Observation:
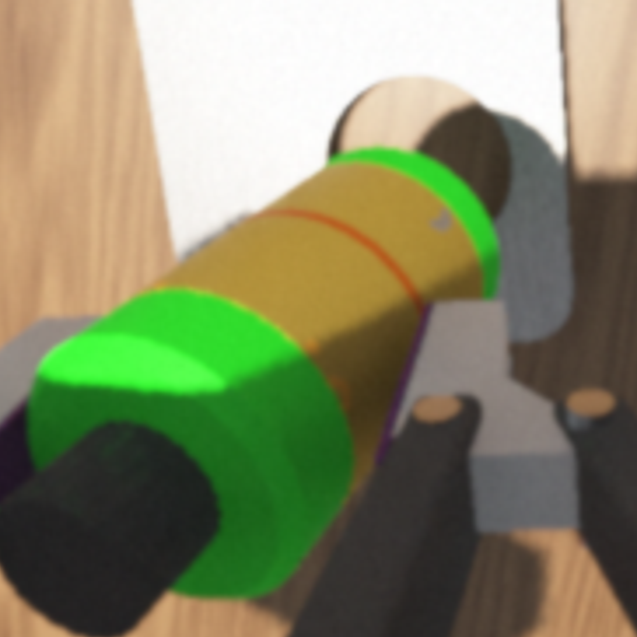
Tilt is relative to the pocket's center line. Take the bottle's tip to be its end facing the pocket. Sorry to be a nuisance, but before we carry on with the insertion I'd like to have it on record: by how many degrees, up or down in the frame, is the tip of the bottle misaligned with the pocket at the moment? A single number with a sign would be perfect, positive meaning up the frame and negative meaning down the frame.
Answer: +10.0°
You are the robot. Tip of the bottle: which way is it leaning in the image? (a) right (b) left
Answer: a
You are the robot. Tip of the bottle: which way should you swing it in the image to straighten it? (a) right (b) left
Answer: b
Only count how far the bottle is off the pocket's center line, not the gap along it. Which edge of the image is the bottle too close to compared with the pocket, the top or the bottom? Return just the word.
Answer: bottom
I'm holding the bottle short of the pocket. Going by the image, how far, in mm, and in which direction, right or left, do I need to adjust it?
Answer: 6.1 mm, left
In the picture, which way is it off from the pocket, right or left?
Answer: right
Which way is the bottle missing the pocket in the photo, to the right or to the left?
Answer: It's missing it to the right.
